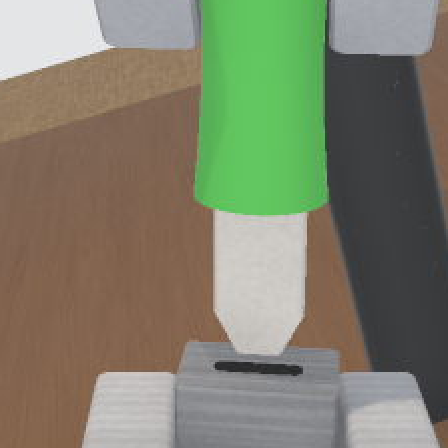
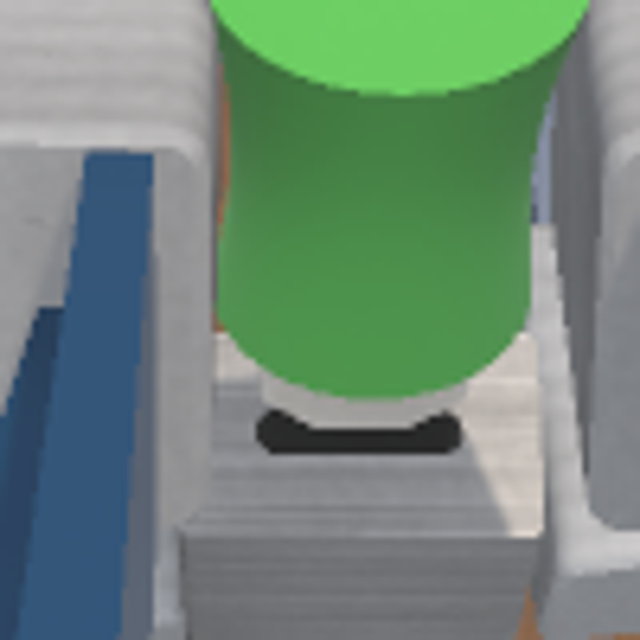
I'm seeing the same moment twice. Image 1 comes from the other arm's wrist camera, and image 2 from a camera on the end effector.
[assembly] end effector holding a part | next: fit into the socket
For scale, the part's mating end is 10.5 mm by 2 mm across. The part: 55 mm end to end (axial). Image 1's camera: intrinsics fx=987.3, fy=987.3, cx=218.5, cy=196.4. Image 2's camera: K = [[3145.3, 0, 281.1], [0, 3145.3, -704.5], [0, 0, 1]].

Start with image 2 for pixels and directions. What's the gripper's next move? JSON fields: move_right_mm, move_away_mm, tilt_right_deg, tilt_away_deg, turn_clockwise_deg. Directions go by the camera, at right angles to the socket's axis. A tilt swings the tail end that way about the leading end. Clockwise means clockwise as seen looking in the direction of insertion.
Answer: {"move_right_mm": 0.0, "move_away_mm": 0.0, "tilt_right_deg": 0, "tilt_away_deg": 0, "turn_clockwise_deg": 0}
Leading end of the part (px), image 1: (258, 351)
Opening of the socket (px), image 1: (258, 367)
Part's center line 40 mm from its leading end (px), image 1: (262, 16)
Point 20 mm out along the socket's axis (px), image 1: (260, 214)
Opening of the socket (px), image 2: (359, 432)
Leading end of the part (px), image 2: (360, 418)
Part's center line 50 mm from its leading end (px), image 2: (394, 14)
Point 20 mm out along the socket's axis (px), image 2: (370, 300)
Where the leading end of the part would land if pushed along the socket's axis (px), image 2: (359, 432)
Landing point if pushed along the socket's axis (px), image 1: (258, 367)
